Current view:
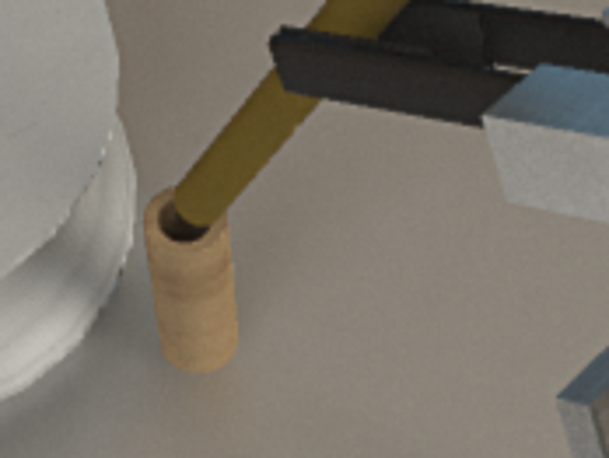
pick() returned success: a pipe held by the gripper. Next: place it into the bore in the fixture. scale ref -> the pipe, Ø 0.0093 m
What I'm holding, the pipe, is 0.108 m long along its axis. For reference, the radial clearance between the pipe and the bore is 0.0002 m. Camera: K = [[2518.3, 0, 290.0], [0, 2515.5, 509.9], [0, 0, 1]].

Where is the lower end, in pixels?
(198, 201)

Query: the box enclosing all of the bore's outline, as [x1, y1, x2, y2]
[157, 196, 212, 242]

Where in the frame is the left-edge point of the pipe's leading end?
(173, 200)

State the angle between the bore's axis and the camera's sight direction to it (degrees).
32

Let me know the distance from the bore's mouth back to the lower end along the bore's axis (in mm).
4.0

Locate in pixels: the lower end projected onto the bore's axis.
(183, 207)

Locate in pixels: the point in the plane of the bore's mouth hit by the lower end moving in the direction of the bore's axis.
(200, 213)

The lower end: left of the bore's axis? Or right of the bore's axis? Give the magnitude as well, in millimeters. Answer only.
2.8 mm right

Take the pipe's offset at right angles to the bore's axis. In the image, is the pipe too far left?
No

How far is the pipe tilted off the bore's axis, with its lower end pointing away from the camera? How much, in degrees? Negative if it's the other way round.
10

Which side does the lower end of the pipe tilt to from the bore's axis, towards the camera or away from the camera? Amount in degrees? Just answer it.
10° away

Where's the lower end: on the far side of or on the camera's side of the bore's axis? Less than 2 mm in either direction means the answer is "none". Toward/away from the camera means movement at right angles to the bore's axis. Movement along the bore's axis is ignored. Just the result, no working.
none

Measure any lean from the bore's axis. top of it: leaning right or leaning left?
right

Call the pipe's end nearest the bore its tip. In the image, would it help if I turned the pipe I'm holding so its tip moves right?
Yes
